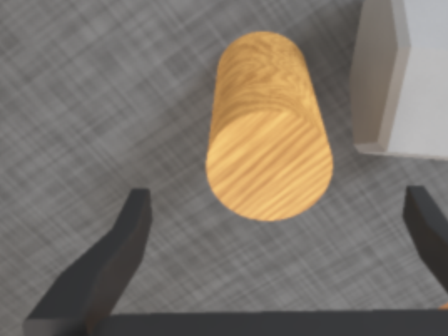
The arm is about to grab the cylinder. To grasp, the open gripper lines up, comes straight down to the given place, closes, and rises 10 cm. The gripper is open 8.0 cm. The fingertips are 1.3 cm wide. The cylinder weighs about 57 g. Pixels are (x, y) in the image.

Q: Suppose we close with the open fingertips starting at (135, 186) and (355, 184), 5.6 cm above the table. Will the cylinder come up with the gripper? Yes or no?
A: No
